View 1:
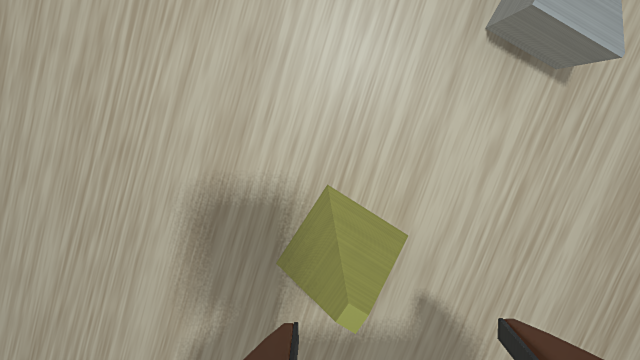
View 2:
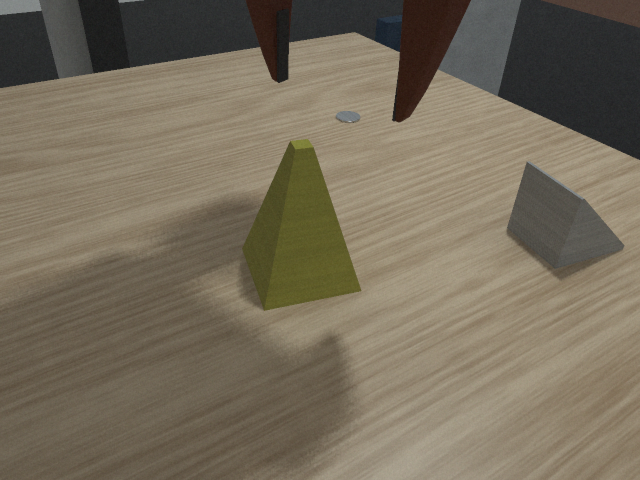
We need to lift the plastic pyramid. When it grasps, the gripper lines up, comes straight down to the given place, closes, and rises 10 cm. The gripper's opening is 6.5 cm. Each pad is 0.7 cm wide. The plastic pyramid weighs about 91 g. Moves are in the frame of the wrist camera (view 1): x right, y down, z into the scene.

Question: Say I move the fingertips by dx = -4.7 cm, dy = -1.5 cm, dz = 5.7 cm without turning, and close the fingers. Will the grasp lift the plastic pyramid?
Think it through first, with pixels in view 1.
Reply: Open fingertips: (204, 255) and (342, 252)
Their height above the table: 4.7 cm
Way in: a finger hits the plastic pyramid at (345, 276).
Answer: No.

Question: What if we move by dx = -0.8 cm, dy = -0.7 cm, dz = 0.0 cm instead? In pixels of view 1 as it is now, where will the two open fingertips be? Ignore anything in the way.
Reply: (272, 310) and (471, 306)

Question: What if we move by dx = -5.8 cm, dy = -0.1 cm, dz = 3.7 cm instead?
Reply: (165, 297) and (320, 294)

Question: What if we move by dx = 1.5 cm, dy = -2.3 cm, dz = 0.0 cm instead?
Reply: (345, 261) and (544, 257)

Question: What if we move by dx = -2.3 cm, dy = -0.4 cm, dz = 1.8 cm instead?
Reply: (240, 304) and (415, 300)

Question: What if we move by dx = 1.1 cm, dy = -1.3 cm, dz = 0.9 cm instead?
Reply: (332, 286) and (518, 282)

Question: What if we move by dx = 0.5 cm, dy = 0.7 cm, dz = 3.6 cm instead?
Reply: (314, 318) and (471, 314)
